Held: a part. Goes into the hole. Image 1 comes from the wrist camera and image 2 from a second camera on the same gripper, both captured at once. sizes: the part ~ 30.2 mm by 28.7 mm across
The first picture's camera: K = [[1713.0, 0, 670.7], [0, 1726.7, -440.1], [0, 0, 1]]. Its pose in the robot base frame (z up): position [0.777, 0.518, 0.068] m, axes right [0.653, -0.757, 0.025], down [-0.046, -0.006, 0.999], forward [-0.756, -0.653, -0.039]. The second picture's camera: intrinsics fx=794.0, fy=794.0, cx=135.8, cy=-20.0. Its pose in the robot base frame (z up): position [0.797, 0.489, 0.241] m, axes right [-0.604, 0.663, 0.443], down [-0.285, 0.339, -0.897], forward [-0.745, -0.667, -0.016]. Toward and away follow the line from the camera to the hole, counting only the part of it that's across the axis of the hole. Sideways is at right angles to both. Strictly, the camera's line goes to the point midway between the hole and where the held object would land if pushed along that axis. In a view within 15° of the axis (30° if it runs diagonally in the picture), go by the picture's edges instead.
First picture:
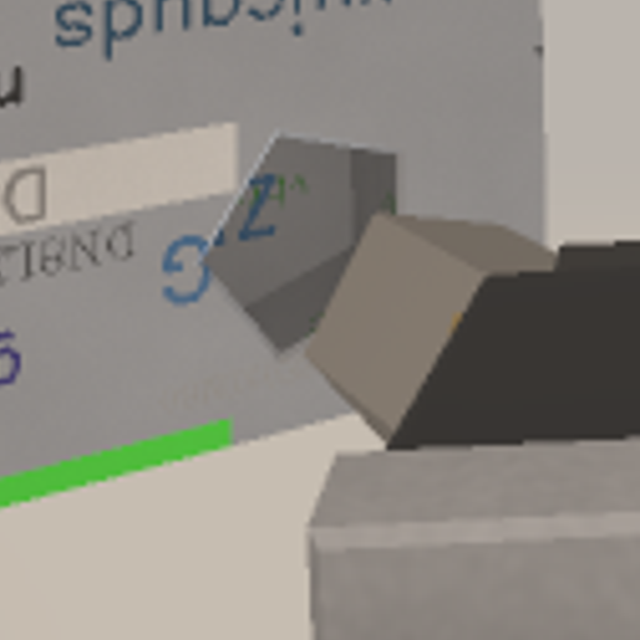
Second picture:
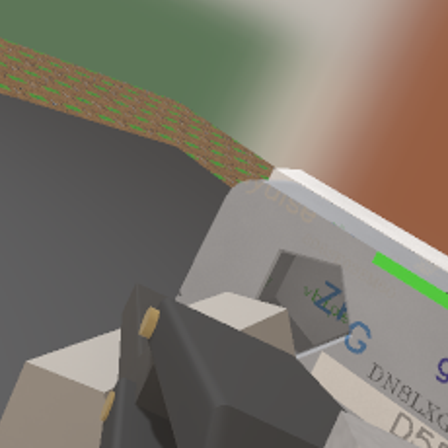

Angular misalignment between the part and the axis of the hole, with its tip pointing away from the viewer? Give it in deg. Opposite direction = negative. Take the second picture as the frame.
-3
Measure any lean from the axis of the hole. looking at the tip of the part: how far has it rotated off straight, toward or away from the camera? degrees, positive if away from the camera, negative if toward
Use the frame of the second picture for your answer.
-3°
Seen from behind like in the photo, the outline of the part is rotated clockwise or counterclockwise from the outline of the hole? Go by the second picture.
counterclockwise
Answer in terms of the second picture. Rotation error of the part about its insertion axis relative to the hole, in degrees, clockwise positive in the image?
-2
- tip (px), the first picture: [418, 320]
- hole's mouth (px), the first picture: [314, 238]
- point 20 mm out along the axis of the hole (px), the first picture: [359, 278]
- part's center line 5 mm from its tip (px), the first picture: [434, 331]
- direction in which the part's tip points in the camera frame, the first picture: [-0.53, 0.10, 0.84]
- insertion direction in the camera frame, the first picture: [-0.51, 0.05, 0.86]
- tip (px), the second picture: [251, 346]
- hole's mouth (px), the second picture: [303, 302]
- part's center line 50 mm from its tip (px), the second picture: [164, 391]
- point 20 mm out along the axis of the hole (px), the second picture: [284, 310]
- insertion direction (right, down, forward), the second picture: [0.48, 0.22, 0.85]
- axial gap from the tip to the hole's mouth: 51.3 mm
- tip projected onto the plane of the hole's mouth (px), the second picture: [305, 320]
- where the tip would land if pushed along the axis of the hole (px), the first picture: [293, 212]
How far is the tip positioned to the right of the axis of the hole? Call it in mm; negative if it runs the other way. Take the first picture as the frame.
-3.5
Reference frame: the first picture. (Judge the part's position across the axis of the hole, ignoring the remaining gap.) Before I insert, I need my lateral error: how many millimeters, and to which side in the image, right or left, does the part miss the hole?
3.5 mm, left
